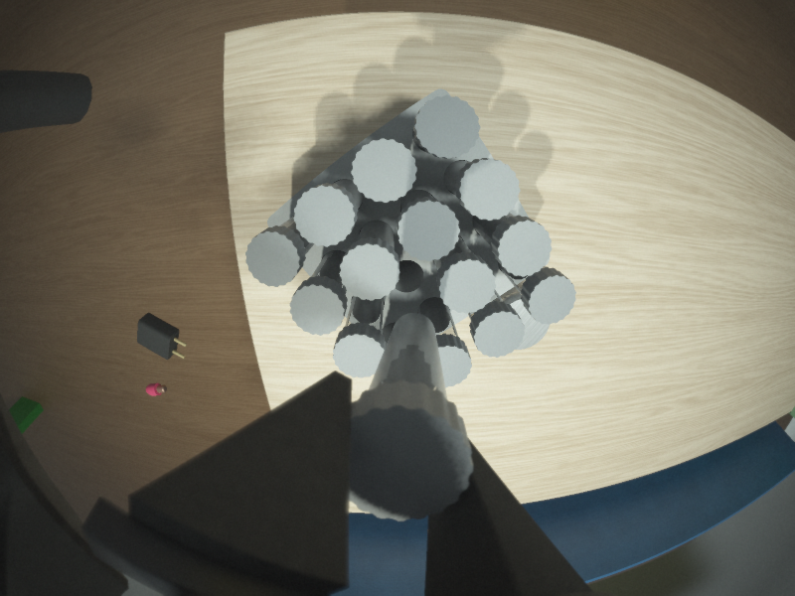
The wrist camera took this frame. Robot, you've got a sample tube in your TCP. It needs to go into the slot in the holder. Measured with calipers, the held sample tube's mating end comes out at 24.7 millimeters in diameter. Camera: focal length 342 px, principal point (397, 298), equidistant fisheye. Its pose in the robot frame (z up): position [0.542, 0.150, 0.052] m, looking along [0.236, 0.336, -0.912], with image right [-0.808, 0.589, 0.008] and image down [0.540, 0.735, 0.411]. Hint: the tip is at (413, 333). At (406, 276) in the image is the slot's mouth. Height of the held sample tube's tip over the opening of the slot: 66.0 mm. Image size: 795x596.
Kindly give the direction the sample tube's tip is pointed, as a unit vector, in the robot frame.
[0.12, 0.29, -0.95]
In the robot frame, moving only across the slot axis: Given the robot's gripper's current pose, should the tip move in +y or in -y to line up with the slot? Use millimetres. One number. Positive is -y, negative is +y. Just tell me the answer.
9
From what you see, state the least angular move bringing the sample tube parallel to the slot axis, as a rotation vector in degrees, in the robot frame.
[-17, 7, 0]
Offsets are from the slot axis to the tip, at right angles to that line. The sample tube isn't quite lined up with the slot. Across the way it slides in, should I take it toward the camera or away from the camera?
toward
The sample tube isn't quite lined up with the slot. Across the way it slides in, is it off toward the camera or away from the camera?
away
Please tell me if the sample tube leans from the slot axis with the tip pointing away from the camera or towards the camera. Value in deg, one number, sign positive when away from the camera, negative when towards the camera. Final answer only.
18
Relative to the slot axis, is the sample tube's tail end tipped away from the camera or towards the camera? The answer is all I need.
Towards
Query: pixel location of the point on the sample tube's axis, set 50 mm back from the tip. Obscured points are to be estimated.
(411, 358)
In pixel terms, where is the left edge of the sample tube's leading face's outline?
(394, 335)
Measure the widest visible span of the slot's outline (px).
35 px
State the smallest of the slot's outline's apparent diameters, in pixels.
32 px
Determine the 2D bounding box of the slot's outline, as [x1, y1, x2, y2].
[389, 260, 423, 292]
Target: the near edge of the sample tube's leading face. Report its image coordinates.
(412, 314)
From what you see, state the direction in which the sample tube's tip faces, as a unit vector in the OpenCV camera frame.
[0.07, -0.12, 0.99]
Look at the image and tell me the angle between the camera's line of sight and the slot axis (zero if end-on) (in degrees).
21°
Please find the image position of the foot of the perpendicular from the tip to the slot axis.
(410, 317)
